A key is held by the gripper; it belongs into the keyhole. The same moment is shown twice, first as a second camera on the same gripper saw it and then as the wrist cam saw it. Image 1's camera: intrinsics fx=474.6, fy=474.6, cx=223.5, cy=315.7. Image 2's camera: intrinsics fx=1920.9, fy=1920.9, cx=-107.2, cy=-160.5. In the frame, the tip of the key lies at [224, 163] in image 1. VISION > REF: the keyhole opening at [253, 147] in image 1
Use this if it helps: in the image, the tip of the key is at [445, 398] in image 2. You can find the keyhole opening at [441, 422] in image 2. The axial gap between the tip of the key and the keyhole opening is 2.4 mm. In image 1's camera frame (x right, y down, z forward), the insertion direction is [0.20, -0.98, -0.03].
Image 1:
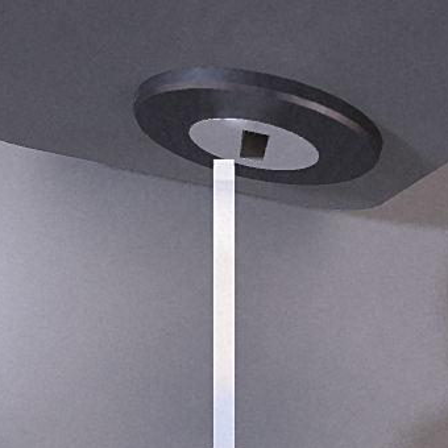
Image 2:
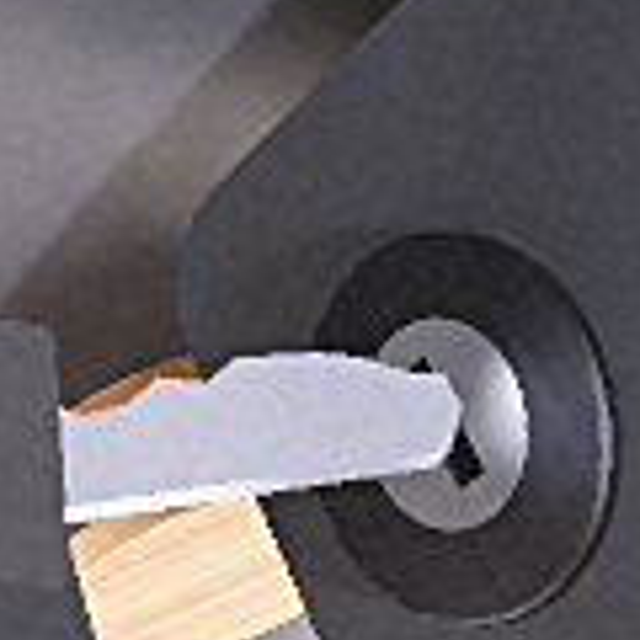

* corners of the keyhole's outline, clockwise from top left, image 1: [242, 129], [270, 134], [262, 162], [239, 157]
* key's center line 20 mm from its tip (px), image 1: [224, 342]
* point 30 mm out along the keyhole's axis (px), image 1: [199, 409]
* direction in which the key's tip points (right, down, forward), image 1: [0.00, -1.00, -0.02]
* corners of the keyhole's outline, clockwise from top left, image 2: [398, 376], [424, 355], [486, 471], [459, 492]
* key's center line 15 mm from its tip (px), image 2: [273, 421]
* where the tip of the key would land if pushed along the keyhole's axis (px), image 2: [466, 399]
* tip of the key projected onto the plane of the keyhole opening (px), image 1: [228, 142]
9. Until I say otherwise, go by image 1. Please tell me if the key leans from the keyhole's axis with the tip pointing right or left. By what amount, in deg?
12° left
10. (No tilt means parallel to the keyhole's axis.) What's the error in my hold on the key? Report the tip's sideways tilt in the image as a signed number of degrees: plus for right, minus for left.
-12°
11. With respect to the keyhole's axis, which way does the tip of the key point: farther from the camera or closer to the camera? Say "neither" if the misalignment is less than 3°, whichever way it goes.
neither
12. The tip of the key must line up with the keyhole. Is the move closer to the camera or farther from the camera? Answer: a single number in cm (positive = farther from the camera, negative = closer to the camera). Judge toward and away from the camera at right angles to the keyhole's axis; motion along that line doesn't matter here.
0.0
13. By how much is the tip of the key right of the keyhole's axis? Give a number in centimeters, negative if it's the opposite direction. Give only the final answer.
-0.3
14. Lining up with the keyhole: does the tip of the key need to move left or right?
right
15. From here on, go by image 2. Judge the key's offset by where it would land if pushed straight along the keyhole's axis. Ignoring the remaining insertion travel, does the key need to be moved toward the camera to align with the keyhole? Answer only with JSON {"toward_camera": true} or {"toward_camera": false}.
{"toward_camera": false}
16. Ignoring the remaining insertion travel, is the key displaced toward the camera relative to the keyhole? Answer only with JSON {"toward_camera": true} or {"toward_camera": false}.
{"toward_camera": true}
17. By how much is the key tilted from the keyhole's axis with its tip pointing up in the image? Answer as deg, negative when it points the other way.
7
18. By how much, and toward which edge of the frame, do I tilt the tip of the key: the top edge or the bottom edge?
7° toward the bottom edge
